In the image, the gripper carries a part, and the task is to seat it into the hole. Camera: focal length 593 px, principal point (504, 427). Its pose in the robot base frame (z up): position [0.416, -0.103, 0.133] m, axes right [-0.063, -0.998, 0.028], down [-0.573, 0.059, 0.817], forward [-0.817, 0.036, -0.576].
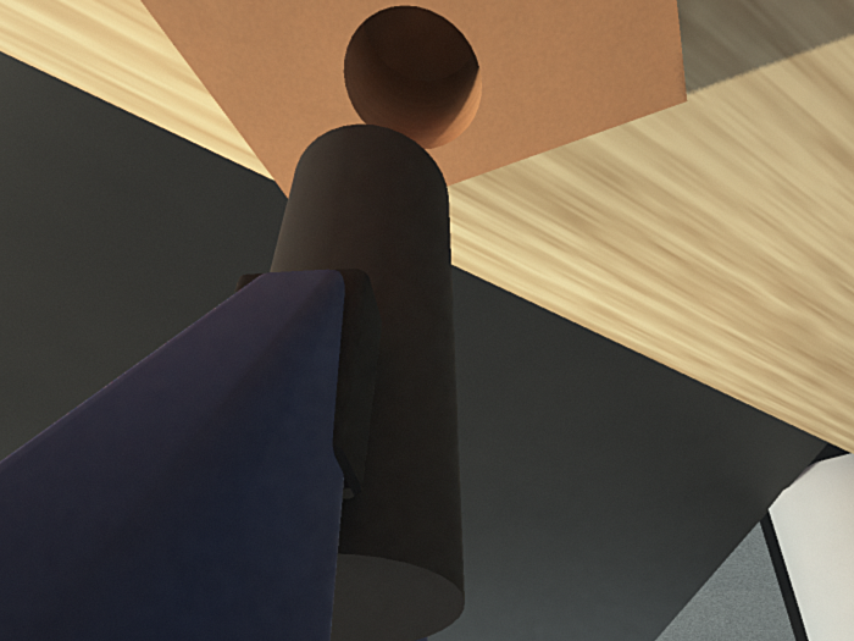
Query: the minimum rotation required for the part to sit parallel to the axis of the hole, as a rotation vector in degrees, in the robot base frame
[-3, -2, 0]
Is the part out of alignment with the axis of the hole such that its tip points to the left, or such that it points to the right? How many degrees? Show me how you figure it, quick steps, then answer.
Tip at (373, 200)
50 mm back along its center line: (341, 526)
If it were straight, that would be at (317, 535)
The difference has a component of 23.0 px to the right
At about 11.74 px/mm, that's 23.0 / 11.74 = 2.0 mm
Its rear end leans asin(2.0 / 50) = 2° that way, so its tip points to the left
Answer: 2° left
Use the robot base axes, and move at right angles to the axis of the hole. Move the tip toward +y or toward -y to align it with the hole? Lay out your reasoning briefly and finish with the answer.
Move to the right ≈ 3.5 mm, along [-0.34, -0.94, 0.00]
Move further from the camera ≈ -1.1 mm, along [-0.94, 0.34, 0.00]
y: 3.5 × -0.94 + -1.1 × 0.34 = -3.7 mm
Answer: -y
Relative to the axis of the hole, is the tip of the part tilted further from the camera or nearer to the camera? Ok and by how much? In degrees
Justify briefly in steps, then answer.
If it were straight, the part would be seen about 35° from end-on
It's seen about 33° from end-on
Its rear end leans 35 - 33 = 2° nearer to the camera, so its tip points further from the camera
Answer: 2° further
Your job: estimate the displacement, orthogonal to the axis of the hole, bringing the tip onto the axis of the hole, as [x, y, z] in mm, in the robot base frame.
[-0.1, -3.6, 0.0]
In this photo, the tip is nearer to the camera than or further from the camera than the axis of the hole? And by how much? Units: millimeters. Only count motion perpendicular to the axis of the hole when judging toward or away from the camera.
1.1 mm further
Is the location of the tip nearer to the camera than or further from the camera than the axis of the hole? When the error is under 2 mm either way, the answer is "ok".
ok
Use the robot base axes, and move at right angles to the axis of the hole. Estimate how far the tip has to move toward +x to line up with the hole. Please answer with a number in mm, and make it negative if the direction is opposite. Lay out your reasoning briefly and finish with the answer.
Move to the right ≈ 3.5 mm, along [-0.34, -0.94, 0.00]
Move further from the camera ≈ -1.1 mm, along [-0.94, 0.34, 0.00]
x: 3.5 × -0.34 + -1.1 × -0.94 = -0.2 mm
Answer: -0.2
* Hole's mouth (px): (413, 84)
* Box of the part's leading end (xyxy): [293, 124, 449, 262]
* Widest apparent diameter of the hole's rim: 149 px
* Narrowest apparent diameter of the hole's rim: 132 px
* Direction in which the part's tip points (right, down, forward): [-0.08, -0.80, 0.60]
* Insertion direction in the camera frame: [-0.03, -0.82, 0.58]
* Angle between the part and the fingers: 3°
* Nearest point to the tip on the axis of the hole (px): (399, 199)
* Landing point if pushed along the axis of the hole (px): (392, 85)
